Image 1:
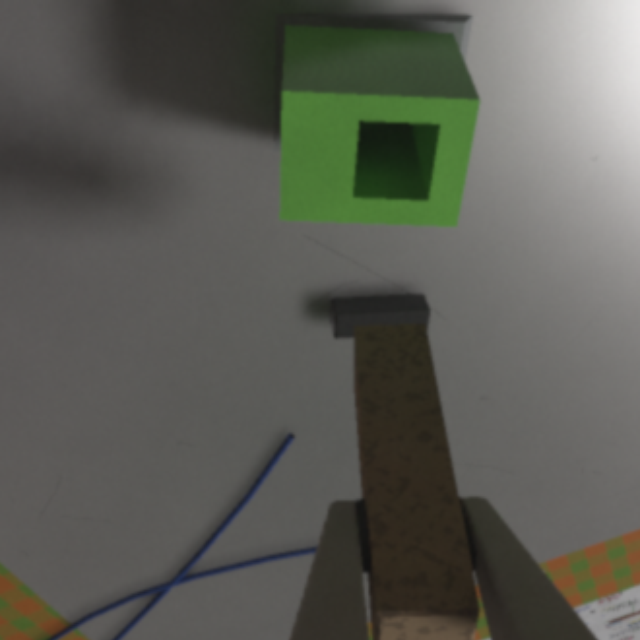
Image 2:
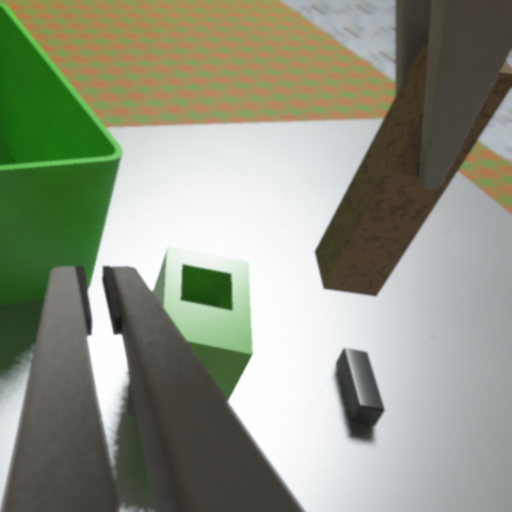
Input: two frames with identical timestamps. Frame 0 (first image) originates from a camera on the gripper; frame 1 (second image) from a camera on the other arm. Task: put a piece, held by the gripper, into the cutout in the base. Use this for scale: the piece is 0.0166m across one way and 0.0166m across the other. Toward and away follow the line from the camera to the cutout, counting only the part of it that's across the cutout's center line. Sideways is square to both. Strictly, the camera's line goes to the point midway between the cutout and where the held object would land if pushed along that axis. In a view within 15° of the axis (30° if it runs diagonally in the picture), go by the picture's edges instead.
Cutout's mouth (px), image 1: (395, 162)
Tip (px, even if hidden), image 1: (388, 352)
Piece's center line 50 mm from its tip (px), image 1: (407, 505)
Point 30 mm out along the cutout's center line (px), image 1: (407, 230)
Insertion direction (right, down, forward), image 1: [0.00, -0.70, 0.71]
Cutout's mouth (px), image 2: (206, 286)
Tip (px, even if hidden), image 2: (343, 275)
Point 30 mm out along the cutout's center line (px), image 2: (233, 222)
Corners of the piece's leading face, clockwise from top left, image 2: (315, 254), (362, 261), (372, 296), (324, 289)
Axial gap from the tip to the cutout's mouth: 16 mm
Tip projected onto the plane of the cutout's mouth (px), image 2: (325, 306)
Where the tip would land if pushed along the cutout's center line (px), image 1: (383, 315)

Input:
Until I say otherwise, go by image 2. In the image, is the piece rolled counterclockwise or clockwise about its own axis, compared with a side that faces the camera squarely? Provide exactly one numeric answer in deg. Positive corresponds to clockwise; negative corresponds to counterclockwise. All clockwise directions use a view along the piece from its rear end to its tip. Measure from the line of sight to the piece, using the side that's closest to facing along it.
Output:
-30

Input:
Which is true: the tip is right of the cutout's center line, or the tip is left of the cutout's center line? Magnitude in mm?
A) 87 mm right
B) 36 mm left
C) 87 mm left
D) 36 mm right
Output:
D

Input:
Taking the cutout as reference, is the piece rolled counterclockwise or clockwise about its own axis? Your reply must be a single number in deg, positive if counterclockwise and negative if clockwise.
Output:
4
